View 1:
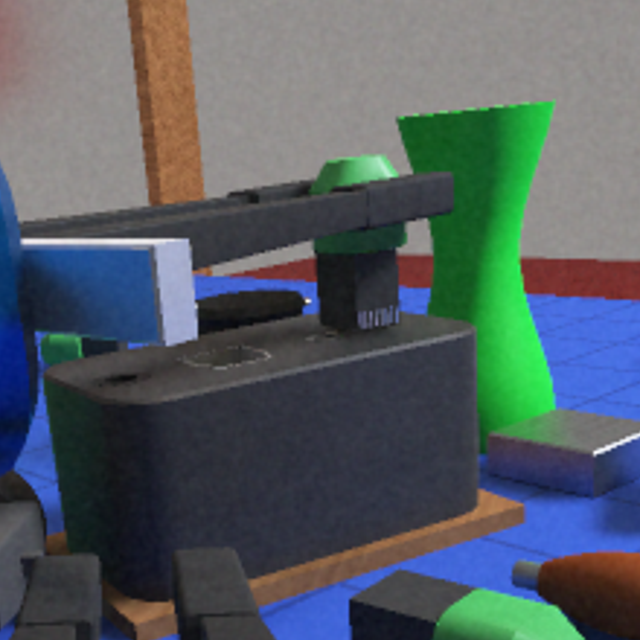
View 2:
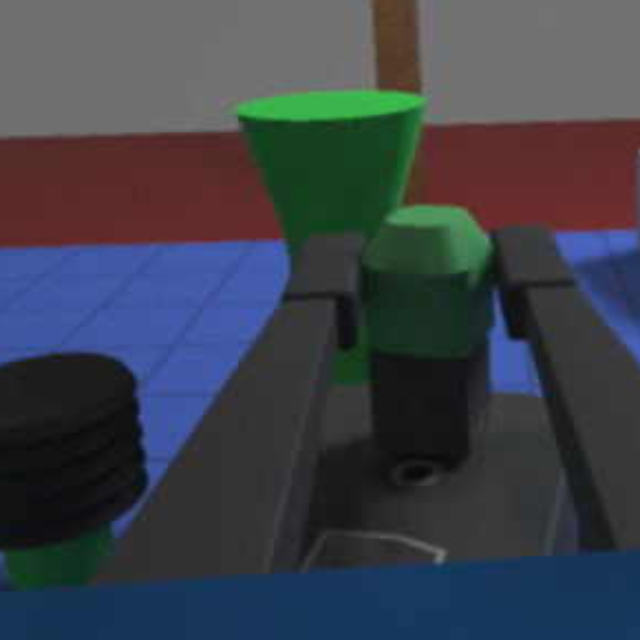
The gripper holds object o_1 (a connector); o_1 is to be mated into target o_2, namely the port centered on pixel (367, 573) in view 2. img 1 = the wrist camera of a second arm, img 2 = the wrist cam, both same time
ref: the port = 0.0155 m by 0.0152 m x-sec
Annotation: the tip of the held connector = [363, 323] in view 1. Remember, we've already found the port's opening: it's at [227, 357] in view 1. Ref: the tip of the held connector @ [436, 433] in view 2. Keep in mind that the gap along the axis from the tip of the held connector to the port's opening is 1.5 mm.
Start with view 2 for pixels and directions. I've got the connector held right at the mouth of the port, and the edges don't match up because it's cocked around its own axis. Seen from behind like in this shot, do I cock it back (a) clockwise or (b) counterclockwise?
b
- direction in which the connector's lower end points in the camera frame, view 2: [0.03, 0.97, 0.24]
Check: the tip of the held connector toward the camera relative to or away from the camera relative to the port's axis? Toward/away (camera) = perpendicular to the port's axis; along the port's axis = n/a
away
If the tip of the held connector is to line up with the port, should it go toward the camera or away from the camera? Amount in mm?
toward, 32.9 mm
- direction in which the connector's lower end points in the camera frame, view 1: [0.11, 0.94, 0.33]
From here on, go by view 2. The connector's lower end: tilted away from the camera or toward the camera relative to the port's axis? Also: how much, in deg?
0°
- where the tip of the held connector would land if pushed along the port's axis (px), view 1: [363, 330]
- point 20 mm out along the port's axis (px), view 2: [357, 425]
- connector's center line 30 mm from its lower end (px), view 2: [428, 249]
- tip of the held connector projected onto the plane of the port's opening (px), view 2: [437, 441]
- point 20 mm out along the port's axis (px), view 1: [218, 261]
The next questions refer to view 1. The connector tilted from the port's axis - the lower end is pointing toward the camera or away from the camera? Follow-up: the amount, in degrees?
0°
